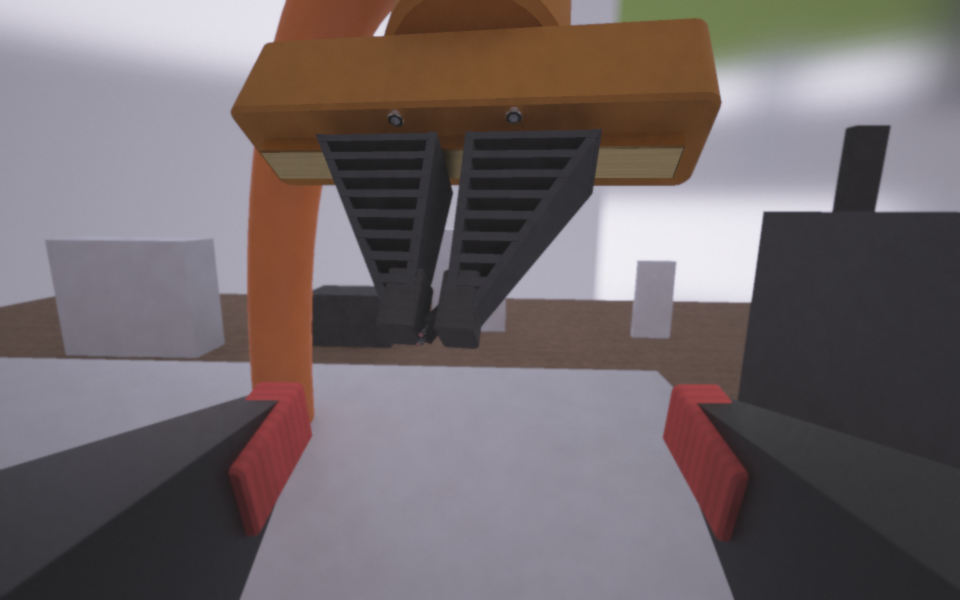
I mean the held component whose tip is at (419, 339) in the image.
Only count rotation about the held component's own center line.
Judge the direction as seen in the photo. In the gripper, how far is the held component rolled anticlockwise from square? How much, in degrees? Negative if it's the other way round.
-18
